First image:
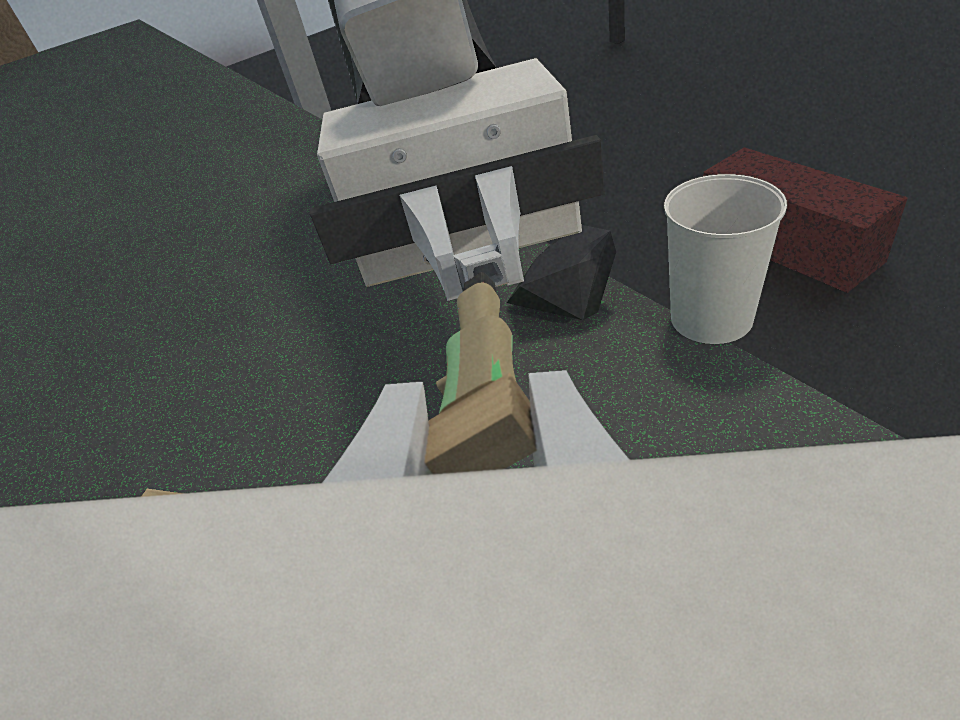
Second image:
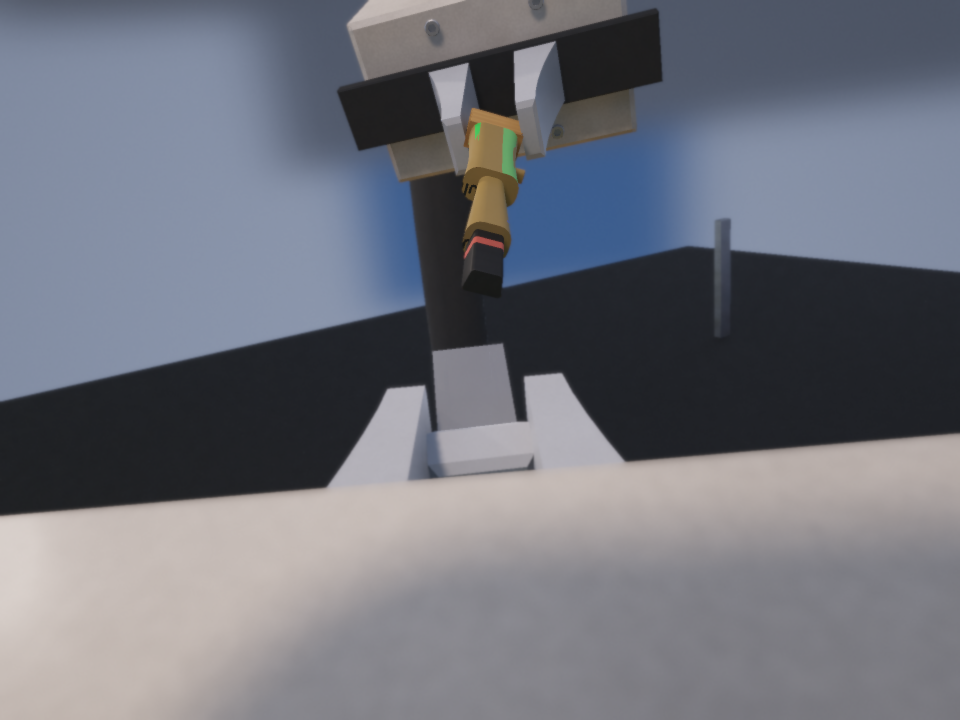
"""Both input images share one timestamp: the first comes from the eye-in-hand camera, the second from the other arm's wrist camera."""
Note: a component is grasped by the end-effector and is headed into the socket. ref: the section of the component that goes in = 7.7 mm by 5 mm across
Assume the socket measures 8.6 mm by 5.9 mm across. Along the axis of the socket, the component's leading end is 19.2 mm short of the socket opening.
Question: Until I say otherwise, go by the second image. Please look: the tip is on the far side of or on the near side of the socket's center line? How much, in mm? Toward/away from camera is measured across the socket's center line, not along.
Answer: near side, 0.4 mm
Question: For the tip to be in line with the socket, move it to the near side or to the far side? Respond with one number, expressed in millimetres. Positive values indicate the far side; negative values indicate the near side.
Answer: 0.4
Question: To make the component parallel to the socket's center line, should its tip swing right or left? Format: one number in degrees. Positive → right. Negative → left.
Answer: 7
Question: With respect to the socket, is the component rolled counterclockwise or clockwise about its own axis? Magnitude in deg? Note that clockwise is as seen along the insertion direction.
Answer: counterclockwise, 19 degrees
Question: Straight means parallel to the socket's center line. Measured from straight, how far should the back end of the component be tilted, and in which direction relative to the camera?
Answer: 7°, toward the camera
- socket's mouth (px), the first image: (486, 274)
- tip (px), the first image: (478, 284)
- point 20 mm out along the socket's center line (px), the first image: (495, 282)
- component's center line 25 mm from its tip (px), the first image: (478, 316)
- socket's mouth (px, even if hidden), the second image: (469, 364)
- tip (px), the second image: (484, 283)
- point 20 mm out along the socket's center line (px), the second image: (459, 286)
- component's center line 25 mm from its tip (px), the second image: (488, 220)
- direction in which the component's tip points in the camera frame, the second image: [-0.04, 0.63, -0.78]
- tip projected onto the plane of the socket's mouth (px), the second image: (496, 358)
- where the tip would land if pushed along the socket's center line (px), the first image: (471, 276)
